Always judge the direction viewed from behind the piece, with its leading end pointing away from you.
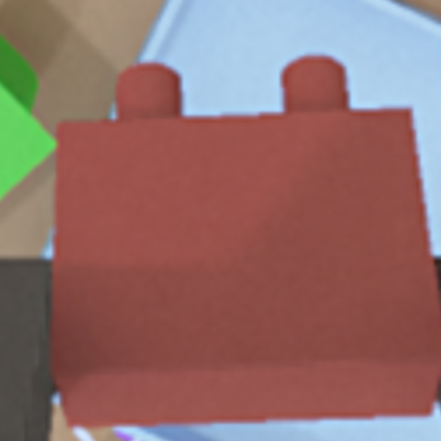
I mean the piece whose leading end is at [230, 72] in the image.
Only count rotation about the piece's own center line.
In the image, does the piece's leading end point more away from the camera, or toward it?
Away
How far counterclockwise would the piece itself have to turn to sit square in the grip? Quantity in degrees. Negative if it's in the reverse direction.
-4
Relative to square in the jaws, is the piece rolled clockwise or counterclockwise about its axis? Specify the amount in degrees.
Counterclockwise, 4°
